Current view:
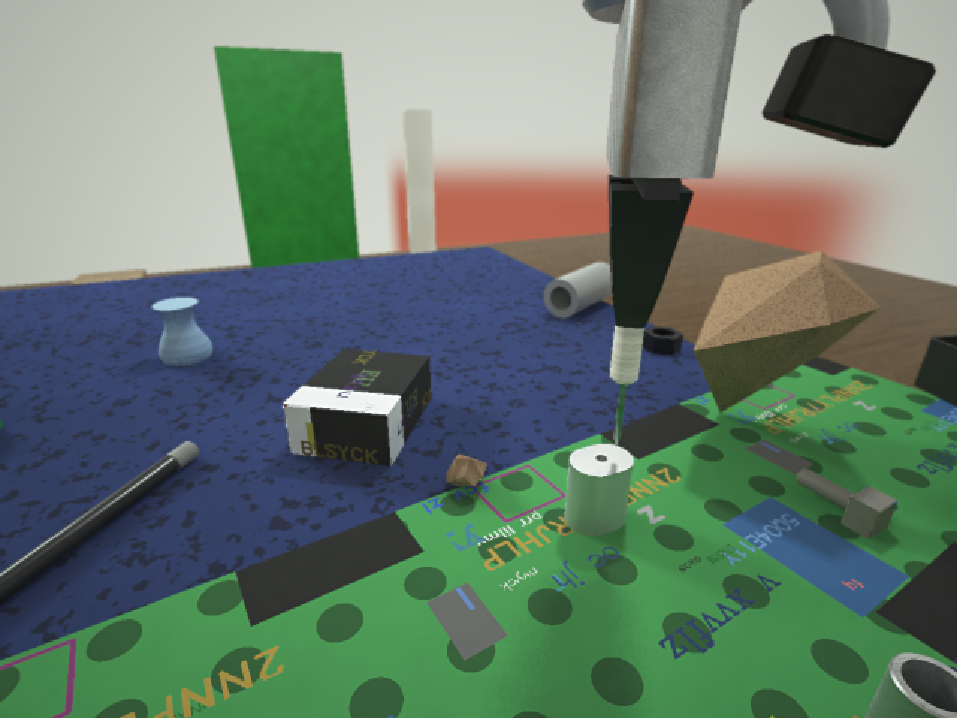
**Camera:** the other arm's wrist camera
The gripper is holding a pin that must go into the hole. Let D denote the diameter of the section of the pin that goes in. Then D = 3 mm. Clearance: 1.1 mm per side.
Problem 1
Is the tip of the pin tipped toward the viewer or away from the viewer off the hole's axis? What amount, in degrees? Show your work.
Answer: Tip at (615, 446)
30 mm back along its center line: (623, 380)
If it were straight, that would be at (623, 383)
The difference has a component of 2.9 px away from the viewer
At about 1.05 px/mm, that's 2.9 / 1.05 = 2.8 mm
Its upper end leans asin(2.8 / 30) = 5° that way, so its tip points toward the viewer
Final answer: 5° toward

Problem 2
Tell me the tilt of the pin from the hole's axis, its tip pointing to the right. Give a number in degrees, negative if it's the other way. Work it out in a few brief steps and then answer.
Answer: Tip at (615, 446)
30 mm back along its center line: (623, 380)
If it were straight, that would be at (623, 383)
The difference has a component of 0.7 px to the left
At about 2.55 px/mm, that's 0.7 / 2.55 = 0.3 mm
Its upper end leans asin(0.3 / 30) = 1° that way, so its tip points to the right
Final answer: 1
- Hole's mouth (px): (601, 458)
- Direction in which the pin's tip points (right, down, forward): [-0.02, 0.95, 0.32]
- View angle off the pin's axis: 63°
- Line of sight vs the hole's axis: 57°
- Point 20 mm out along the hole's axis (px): (606, 417)
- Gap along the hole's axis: 5.9 mm
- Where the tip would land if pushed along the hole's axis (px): (614, 457)
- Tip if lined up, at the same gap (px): (602, 446)
